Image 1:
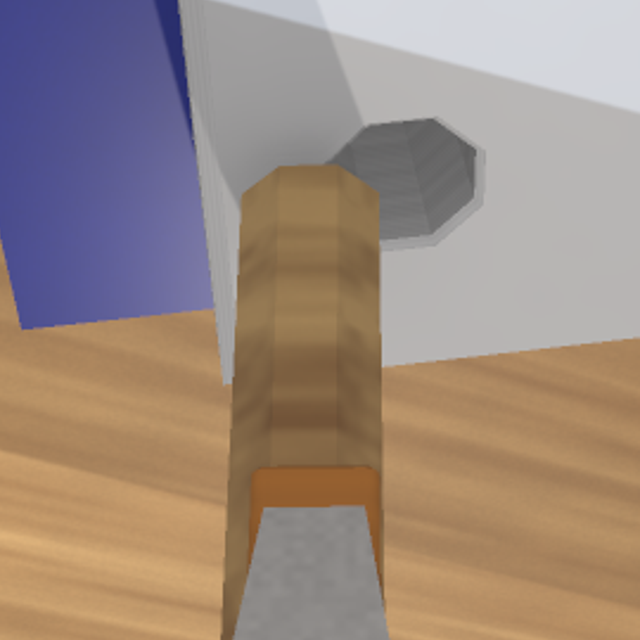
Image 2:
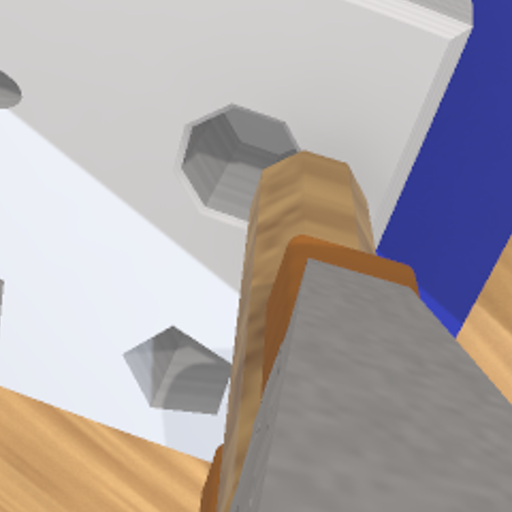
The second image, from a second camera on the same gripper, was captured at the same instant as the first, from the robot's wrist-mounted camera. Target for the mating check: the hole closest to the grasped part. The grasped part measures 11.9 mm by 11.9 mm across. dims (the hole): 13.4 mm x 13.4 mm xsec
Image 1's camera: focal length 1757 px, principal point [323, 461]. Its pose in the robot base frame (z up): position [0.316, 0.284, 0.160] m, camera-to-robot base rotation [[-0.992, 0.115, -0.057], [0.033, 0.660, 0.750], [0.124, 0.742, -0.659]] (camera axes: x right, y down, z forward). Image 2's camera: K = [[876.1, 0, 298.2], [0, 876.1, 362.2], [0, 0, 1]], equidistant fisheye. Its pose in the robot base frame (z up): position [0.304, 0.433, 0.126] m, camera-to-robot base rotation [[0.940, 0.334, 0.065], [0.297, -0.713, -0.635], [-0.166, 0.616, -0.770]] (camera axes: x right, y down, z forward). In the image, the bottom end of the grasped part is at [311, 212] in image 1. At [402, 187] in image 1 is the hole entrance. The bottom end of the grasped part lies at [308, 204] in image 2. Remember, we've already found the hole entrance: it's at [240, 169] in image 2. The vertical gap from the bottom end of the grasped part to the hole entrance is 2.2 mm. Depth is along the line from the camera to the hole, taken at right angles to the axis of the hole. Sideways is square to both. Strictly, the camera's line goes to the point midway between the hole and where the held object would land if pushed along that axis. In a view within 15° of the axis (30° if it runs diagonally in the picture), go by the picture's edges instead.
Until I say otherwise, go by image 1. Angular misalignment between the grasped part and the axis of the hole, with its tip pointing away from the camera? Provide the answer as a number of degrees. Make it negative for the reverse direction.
-6

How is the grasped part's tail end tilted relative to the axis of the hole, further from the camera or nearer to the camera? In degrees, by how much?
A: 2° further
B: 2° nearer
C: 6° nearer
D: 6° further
D

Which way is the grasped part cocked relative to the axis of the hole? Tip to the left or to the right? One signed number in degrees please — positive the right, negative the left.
9

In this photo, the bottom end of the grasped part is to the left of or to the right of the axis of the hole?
left

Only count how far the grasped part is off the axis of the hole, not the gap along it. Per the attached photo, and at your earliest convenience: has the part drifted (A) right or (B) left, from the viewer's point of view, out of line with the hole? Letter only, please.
B
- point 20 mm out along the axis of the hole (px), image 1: [440, 344]
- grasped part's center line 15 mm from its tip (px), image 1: [308, 348]
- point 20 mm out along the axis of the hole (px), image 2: [193, 263]
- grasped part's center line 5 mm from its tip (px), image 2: [308, 224]
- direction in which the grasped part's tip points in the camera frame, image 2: [0.00, -0.56, 0.83]
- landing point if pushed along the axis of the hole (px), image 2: [311, 195]
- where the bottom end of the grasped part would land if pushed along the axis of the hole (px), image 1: [308, 196]

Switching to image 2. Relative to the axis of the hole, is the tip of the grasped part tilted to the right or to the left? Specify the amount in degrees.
7° left

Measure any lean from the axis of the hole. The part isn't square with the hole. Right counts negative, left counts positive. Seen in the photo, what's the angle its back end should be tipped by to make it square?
7°

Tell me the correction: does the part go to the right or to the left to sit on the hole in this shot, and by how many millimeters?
To the left, 8.4 millimeters

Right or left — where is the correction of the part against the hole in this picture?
Left
